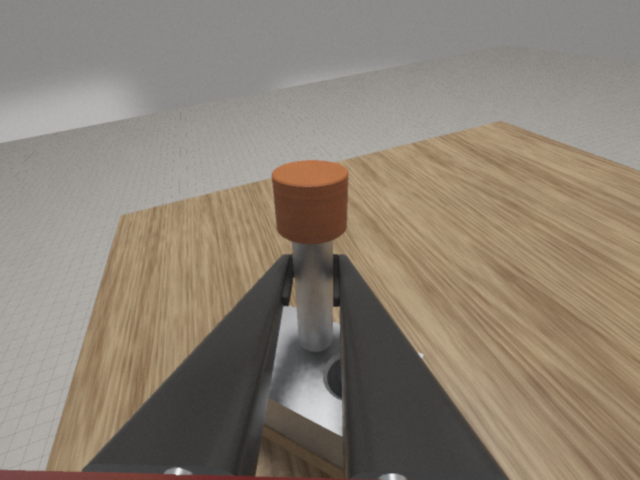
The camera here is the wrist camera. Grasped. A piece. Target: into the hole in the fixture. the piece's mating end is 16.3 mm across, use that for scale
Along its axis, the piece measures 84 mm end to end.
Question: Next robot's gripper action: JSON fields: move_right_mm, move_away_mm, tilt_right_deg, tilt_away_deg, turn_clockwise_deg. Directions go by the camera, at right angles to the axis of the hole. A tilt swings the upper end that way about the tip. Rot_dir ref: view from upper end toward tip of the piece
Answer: {"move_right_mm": 12.9, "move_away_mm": -19.1, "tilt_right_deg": -6, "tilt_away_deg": -7, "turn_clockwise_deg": 0}
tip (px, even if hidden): [315, 340]
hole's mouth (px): [349, 374]
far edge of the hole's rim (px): [345, 355]
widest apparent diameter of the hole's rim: 45 px
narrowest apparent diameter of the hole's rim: 42 px
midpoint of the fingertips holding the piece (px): [314, 258]
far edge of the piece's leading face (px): [314, 330]
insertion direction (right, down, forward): [0.10, 0.78, 0.61]
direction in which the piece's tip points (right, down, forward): [0.02, 0.86, 0.51]
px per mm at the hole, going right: 2.3
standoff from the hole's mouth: 0.11 cm
